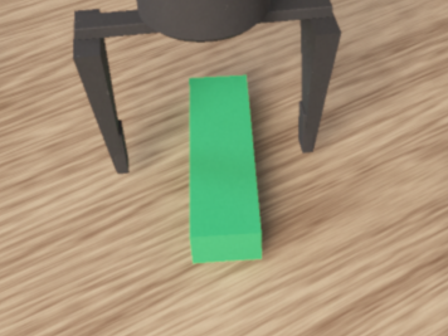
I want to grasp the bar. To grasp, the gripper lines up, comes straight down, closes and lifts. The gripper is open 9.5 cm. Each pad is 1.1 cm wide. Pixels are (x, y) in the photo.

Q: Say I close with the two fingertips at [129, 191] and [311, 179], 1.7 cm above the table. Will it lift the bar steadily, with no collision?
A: Yes.
